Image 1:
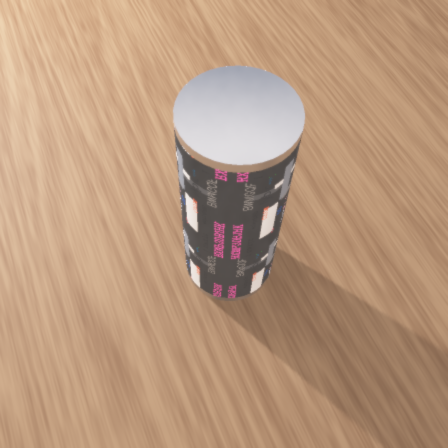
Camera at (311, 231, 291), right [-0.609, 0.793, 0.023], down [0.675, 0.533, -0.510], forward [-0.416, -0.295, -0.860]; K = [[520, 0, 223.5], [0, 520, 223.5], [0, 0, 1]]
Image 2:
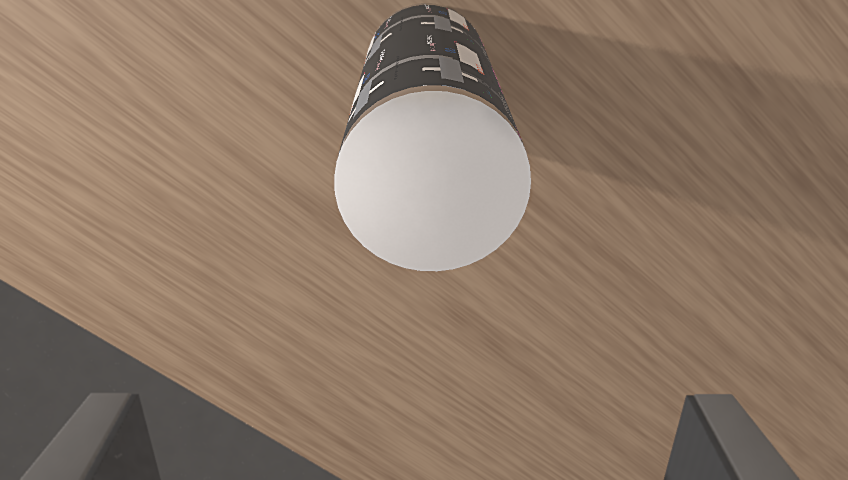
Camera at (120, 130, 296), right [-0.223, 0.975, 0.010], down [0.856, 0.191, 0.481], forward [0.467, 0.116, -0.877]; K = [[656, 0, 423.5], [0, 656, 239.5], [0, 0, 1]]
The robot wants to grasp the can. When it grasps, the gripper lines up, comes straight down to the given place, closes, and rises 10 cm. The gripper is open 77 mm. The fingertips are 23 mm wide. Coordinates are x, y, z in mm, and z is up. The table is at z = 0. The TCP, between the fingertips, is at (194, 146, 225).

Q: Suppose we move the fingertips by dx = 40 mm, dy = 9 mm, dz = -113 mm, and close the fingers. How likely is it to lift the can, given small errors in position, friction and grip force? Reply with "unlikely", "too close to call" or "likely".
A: unlikely
